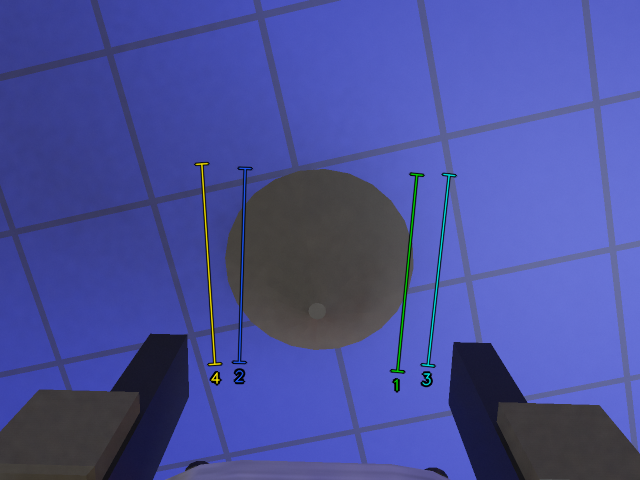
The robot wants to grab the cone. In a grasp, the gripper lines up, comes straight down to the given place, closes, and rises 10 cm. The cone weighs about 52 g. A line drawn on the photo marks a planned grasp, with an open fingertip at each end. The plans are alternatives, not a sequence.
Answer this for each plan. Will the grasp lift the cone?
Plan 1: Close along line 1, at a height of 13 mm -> No.
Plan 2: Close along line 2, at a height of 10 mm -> No.
